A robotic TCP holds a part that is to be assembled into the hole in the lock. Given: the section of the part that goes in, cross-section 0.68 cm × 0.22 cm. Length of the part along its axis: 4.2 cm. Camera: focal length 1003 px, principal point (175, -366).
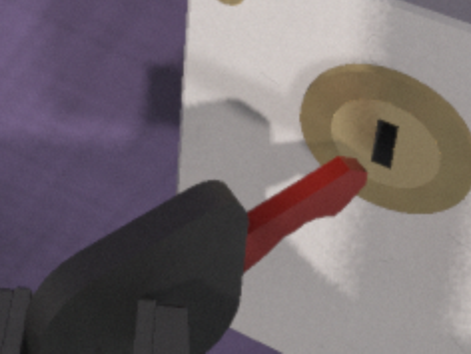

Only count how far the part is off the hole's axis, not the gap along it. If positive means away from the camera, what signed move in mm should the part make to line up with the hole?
-3.3 mm
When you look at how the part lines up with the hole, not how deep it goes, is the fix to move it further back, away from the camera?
No
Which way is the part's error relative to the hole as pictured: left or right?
Left
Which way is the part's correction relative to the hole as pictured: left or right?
Right
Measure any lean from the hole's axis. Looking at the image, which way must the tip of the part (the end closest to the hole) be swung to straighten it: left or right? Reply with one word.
left
